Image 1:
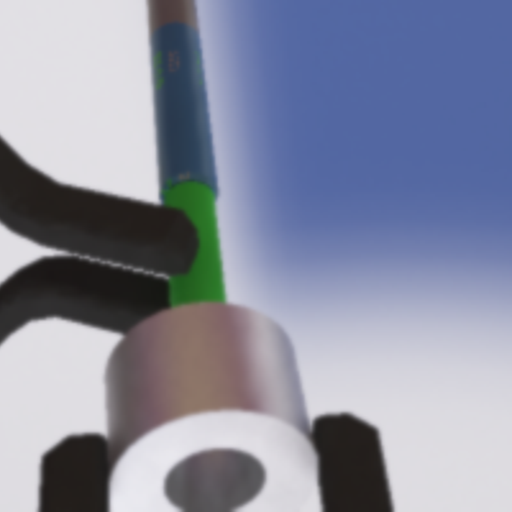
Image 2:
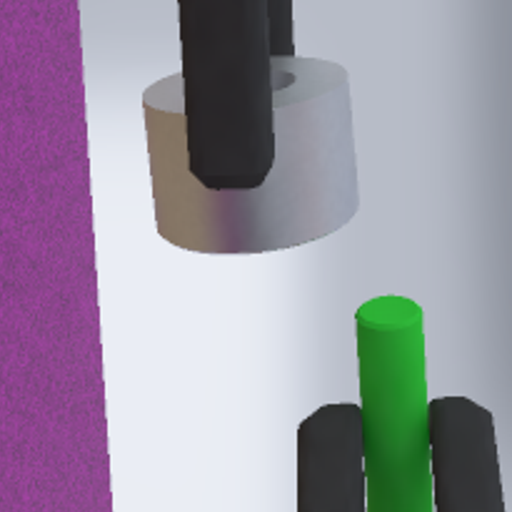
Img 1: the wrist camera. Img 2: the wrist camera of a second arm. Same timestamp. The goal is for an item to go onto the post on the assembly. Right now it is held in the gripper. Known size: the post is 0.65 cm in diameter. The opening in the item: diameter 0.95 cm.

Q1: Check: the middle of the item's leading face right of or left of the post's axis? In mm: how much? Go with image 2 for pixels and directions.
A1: 12 mm left

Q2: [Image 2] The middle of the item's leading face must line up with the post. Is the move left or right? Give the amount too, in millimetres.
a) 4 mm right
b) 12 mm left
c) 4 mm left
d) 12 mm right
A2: d

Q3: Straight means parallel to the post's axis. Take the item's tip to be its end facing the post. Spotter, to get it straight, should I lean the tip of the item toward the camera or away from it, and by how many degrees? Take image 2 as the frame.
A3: Away from the camera, 2°

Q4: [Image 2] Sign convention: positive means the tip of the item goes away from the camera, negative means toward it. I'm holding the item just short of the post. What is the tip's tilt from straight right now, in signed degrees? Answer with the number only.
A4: -2

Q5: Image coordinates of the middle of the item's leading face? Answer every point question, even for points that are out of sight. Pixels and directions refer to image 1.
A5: (200, 368)

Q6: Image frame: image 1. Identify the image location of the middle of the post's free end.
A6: (204, 359)

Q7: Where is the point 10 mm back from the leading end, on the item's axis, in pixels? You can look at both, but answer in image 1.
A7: (211, 456)

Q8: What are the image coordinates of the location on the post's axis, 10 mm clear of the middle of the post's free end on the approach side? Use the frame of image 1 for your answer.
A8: (211, 438)

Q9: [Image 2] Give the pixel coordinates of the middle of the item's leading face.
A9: (258, 214)

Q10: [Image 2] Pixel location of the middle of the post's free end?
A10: (388, 309)

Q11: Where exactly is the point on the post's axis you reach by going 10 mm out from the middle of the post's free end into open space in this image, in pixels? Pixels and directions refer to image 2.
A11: (382, 210)

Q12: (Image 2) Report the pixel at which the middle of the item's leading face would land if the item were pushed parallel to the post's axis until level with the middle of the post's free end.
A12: (266, 318)

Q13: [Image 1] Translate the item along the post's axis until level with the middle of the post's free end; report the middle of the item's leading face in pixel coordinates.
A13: (193, 286)
